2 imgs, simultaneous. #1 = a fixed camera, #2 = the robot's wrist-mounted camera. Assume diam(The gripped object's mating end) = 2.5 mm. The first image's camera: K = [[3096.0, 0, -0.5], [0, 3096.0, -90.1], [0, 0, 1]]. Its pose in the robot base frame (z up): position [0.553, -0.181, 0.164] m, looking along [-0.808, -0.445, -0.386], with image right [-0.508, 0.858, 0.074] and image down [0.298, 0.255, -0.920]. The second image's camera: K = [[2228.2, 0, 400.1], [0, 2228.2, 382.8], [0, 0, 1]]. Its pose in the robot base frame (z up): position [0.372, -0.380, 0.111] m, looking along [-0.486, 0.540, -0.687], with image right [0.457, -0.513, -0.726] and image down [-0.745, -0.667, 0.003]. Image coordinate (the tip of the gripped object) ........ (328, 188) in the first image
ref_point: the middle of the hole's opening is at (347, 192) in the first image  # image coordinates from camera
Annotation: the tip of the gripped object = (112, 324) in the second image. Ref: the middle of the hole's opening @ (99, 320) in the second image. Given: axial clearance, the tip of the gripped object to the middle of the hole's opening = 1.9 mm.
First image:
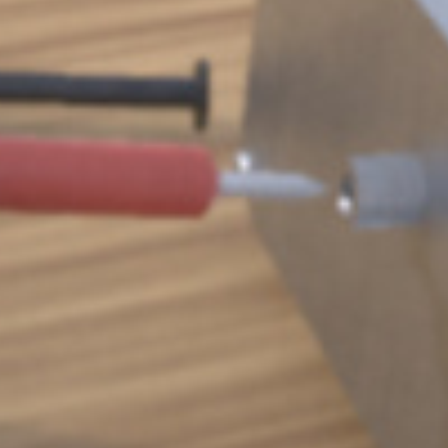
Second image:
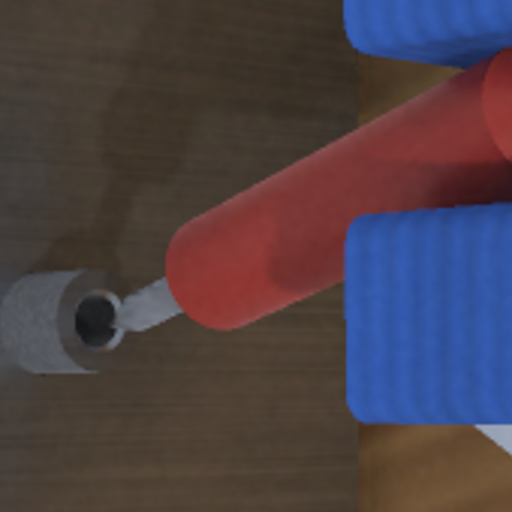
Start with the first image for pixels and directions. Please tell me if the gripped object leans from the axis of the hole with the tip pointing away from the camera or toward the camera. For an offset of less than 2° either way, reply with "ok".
Away
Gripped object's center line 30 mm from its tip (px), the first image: (65, 177)
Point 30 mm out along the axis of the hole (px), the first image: (58, 201)
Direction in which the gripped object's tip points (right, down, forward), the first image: [0.89, 0.08, 0.44]
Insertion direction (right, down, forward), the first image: [0.98, -0.01, 0.21]
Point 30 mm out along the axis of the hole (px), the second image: (395, 308)
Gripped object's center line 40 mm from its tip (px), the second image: (431, 166)
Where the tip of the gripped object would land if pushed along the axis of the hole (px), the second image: (96, 325)
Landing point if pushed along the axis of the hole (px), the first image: (346, 188)
